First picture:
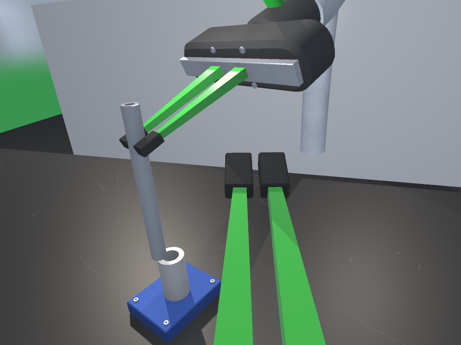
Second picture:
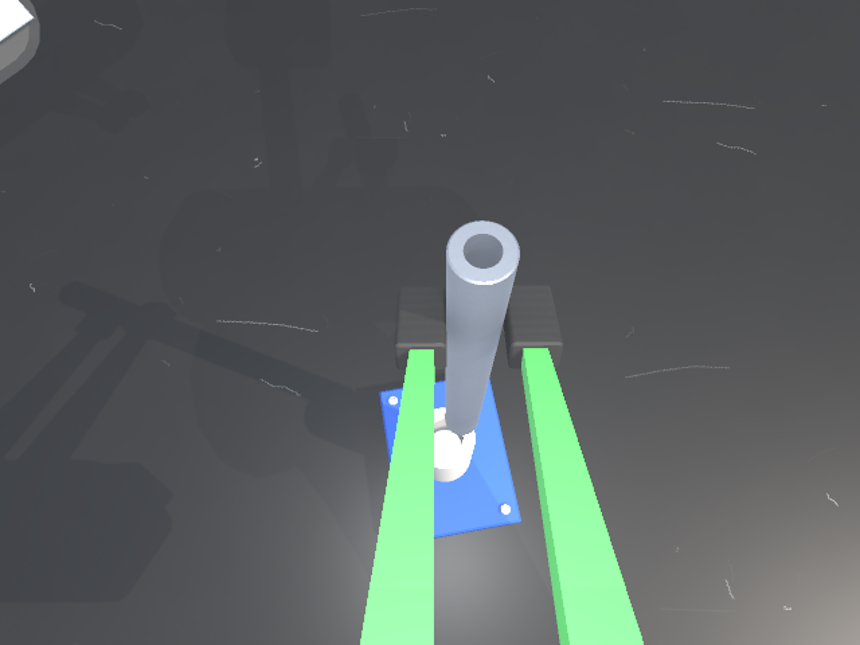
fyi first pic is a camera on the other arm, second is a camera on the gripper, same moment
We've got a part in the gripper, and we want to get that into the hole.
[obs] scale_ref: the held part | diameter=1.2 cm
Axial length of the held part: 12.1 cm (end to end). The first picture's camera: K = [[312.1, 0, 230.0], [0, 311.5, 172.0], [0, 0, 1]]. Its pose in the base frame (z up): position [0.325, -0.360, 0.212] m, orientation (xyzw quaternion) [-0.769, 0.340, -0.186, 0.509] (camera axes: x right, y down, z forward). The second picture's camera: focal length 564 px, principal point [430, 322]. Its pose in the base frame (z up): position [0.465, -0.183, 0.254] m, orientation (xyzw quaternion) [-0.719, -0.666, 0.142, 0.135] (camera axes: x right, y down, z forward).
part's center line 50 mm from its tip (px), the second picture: [466, 378]
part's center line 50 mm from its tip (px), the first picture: [148, 201]
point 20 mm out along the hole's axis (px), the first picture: [166, 234]
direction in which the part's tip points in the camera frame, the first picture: [0.06, 0.91, 0.41]
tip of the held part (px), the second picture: [461, 418]
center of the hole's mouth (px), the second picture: [444, 437]
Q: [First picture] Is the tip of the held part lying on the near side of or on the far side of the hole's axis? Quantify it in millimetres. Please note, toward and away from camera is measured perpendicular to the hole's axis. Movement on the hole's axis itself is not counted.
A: far side, 3 mm
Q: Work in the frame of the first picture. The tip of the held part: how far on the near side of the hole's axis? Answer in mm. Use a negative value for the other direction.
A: -3
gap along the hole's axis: 0 mm
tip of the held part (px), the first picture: [159, 255]
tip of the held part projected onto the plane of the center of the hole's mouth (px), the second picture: [461, 418]
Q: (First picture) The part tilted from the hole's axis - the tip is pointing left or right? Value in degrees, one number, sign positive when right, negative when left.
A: 0
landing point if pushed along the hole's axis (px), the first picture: [159, 255]
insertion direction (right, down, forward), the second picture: [0.02, 0.38, 0.92]
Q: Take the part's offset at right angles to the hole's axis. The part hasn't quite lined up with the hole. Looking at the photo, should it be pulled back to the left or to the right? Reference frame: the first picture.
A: It should be pulled back to the right.
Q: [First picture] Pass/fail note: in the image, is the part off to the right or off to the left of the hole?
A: Off to the left
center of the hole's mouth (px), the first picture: [170, 255]
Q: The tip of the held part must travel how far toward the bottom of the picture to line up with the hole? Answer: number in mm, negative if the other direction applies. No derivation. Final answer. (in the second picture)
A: 7
